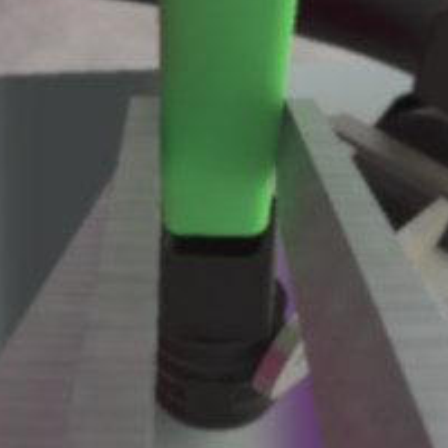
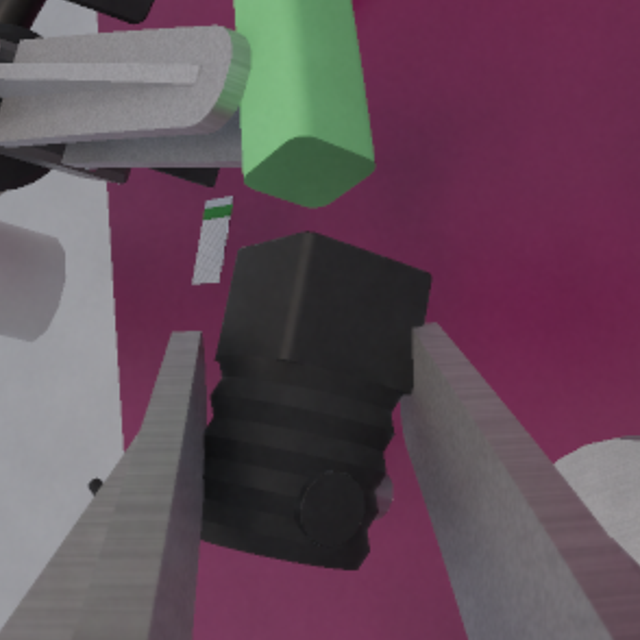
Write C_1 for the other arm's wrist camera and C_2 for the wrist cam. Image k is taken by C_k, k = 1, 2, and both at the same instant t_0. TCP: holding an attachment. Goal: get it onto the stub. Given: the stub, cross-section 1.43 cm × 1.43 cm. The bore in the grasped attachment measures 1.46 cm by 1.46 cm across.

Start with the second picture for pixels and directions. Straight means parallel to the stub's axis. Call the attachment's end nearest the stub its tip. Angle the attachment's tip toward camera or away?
away
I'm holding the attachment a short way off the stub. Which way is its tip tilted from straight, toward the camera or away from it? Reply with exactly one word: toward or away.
toward
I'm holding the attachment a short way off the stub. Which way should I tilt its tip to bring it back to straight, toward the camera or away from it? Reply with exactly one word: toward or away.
away
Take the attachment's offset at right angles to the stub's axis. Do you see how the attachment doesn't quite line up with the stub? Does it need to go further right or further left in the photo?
It needs to go further left.
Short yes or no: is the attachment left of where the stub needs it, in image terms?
No
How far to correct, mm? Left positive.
2.1 mm
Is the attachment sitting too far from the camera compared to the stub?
No
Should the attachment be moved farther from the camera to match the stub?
Yes
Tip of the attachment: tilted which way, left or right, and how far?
15° to the right
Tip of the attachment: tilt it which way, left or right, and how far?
15° to the left
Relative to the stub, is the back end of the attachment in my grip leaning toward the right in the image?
No
